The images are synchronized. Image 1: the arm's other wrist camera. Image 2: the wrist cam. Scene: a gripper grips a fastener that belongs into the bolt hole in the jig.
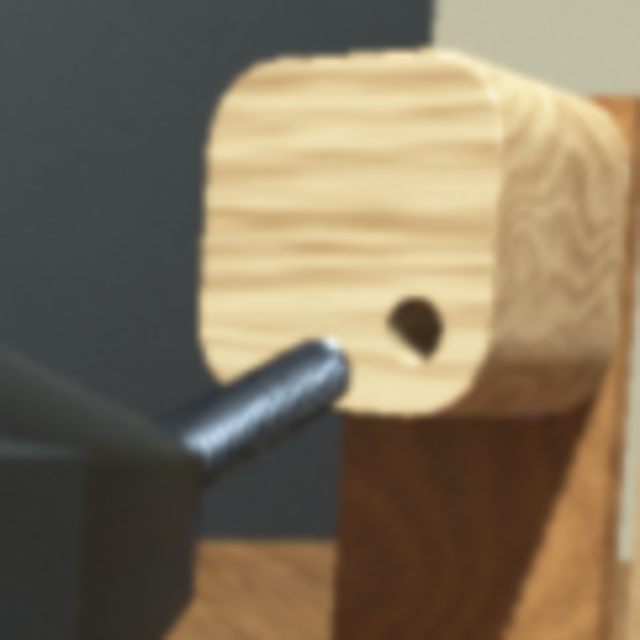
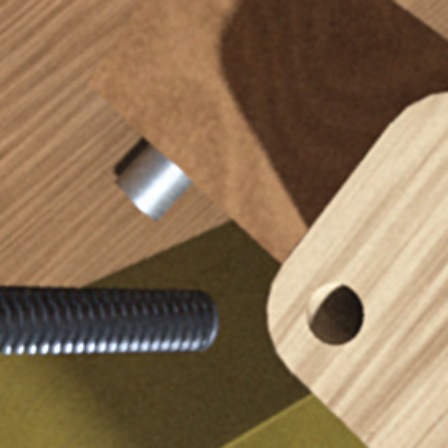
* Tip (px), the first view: (322, 370)
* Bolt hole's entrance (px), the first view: (413, 330)
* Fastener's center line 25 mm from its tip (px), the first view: (207, 438)
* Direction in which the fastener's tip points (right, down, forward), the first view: [0.41, -0.29, 0.86]
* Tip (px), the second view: (200, 320)
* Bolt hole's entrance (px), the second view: (334, 314)
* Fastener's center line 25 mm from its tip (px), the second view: (34, 319)
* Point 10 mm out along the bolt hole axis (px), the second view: (303, 315)
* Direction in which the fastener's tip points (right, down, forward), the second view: [0.82, 0.03, 0.58]
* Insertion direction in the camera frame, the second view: [0.59, 0.01, 0.81]
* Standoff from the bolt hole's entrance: 25.1 mm
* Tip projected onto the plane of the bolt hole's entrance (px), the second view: (288, 316)
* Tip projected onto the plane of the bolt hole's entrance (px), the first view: (444, 373)
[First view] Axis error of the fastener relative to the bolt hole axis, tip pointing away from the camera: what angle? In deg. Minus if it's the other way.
11
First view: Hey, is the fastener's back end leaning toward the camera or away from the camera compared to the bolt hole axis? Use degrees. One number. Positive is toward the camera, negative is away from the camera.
11
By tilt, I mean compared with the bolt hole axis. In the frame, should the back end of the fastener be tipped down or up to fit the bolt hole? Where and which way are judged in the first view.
up
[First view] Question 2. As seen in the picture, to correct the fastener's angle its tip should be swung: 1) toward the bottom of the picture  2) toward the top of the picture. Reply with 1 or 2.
1
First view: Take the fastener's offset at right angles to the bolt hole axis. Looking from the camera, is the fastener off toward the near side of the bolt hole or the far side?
Near side
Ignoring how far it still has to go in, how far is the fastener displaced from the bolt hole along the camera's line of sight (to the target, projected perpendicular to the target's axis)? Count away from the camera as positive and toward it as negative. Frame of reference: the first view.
-4.8 mm
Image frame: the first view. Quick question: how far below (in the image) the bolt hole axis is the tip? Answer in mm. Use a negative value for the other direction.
5.2
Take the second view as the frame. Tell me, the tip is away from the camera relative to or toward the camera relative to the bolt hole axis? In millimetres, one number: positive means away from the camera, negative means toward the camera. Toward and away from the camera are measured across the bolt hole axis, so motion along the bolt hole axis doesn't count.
7.1
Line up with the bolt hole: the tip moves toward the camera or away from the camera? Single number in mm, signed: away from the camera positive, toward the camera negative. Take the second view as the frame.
-7.1
